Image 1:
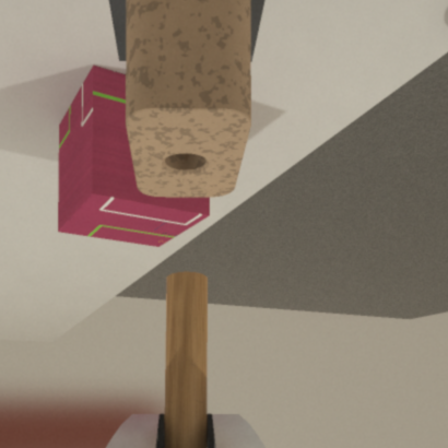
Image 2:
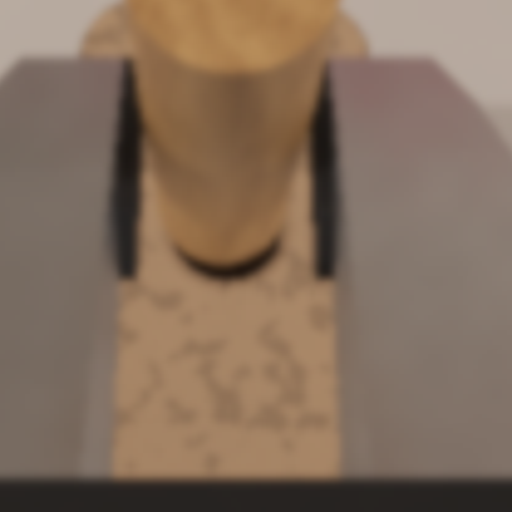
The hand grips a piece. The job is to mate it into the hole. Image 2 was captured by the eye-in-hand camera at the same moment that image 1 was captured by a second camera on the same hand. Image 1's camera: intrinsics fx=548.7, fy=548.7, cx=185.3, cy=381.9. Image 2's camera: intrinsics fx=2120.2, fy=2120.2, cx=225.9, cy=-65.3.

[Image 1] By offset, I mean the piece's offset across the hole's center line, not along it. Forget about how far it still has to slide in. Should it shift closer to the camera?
No

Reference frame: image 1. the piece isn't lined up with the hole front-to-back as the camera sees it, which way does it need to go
back, away from the camera

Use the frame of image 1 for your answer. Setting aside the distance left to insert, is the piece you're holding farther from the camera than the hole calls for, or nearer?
Nearer

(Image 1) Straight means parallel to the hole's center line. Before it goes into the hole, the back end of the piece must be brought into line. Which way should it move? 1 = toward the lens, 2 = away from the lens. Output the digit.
2

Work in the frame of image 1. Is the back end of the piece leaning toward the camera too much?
Yes

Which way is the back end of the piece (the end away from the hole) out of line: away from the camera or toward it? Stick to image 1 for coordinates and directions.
Toward it
